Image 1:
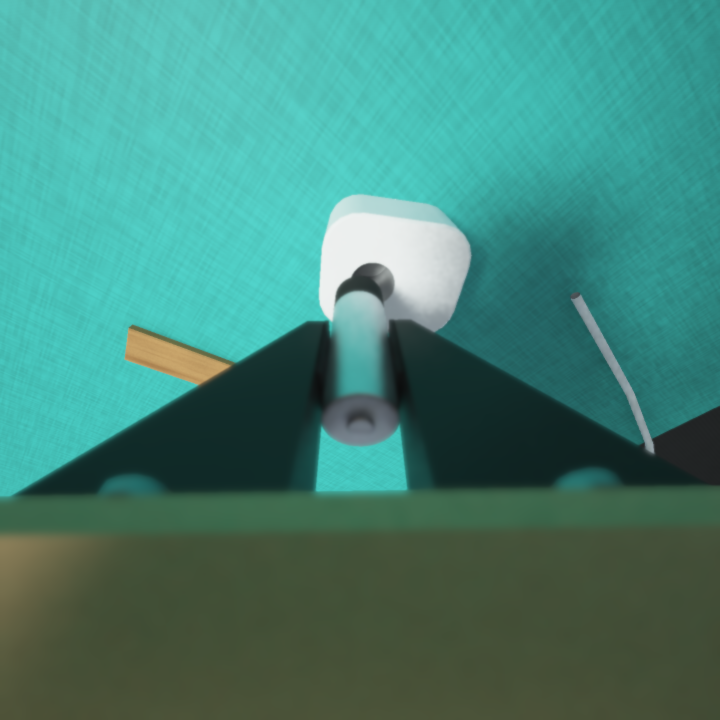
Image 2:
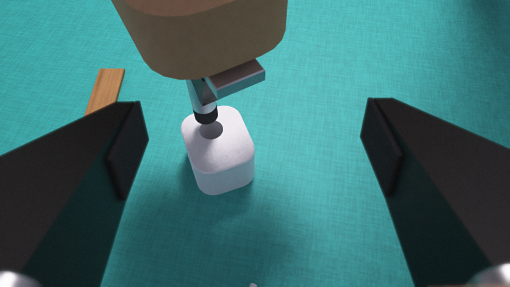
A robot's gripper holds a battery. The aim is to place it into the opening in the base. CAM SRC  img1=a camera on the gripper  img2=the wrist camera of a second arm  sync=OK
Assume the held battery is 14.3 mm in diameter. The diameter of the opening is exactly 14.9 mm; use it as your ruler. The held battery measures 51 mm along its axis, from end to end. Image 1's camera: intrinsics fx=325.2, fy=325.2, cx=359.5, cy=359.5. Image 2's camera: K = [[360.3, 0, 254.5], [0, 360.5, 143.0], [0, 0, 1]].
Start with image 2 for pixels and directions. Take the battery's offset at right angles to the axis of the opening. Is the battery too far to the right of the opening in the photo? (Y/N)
N
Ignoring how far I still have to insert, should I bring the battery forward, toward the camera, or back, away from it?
I should bring it forward.
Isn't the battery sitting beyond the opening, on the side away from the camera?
Yes
